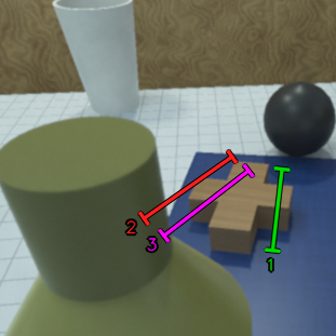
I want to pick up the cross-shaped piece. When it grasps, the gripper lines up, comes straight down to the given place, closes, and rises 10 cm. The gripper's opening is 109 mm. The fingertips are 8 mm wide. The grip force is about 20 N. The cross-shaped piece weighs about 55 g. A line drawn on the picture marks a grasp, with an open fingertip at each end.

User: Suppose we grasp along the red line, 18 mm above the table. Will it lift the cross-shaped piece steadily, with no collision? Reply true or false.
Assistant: false
